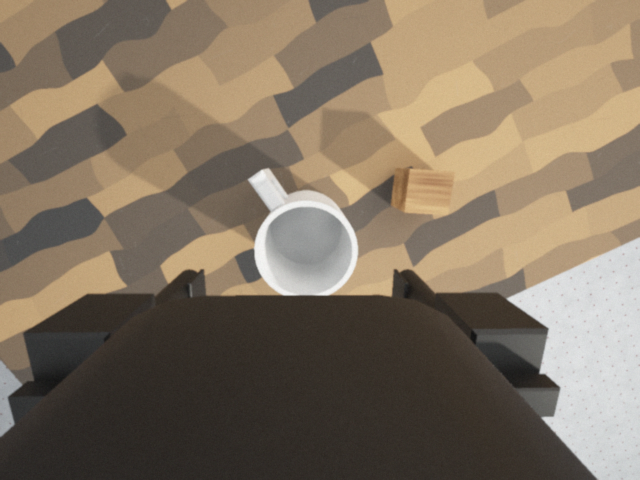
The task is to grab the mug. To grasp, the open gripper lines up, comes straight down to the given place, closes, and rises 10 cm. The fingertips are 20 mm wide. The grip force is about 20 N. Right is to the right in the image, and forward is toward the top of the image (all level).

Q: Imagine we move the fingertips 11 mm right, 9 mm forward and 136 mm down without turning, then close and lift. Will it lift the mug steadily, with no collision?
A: No.

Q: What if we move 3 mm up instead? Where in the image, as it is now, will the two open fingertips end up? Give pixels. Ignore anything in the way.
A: (204, 293) and (393, 292)

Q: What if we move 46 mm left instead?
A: (93, 292) and (284, 292)

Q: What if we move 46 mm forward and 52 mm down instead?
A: (227, 173) and (372, 175)

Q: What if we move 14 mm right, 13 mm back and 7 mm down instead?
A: (244, 311) and (415, 310)

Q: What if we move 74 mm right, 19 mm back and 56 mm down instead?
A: (358, 281) and (483, 281)

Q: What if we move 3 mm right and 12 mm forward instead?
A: (209, 264) and (399, 264)

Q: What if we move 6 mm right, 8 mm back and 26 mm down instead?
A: (234, 285) and (388, 284)
